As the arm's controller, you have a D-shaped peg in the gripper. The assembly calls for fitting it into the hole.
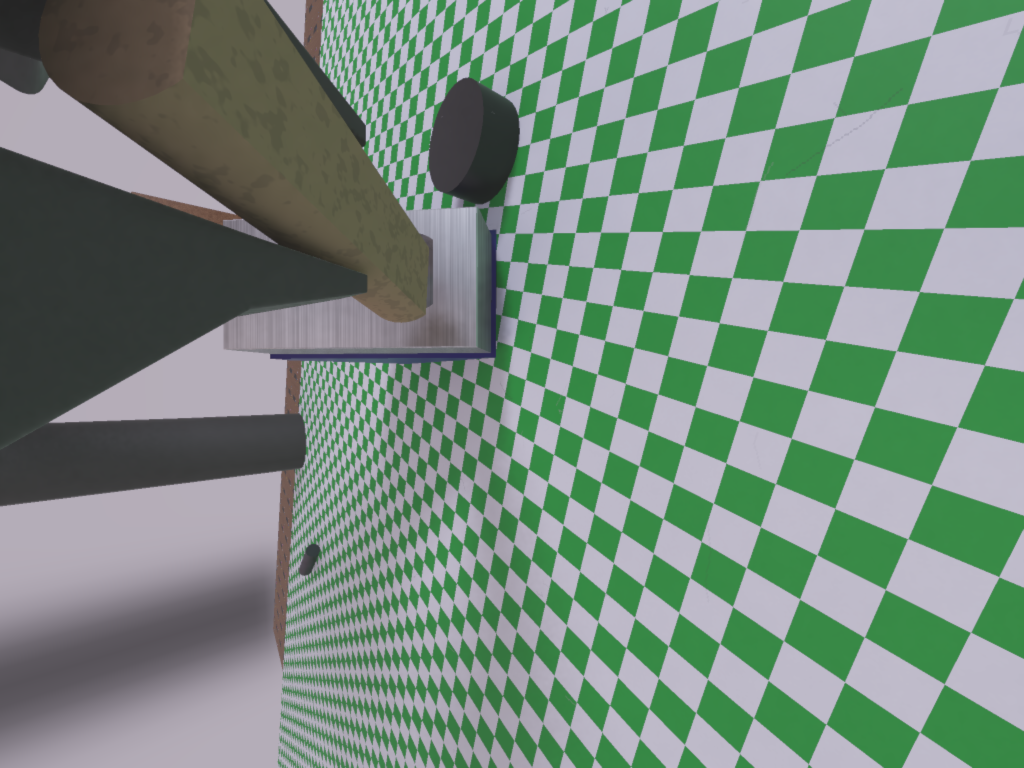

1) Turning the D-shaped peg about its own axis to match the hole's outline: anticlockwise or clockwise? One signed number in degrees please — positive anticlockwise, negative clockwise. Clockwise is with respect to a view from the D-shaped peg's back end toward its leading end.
-1
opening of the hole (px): [410, 272]
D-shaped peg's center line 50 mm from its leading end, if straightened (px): [271, 197]
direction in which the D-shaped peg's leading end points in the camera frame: [0.12, 0.15, 0.98]
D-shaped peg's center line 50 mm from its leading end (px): [273, 145]
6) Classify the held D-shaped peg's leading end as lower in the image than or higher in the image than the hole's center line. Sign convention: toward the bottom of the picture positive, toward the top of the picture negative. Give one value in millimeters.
7.0
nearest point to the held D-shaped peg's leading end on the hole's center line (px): [388, 256]
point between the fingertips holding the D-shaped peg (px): [355, 215]
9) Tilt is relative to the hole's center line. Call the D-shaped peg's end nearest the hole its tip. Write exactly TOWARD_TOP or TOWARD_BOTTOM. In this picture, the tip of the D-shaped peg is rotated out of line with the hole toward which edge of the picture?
TOWARD_BOTTOM
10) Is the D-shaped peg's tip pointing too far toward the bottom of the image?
Yes
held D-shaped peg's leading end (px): [404, 281]
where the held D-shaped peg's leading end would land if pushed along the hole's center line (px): [423, 294]
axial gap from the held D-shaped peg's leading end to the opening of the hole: 15.8 mm
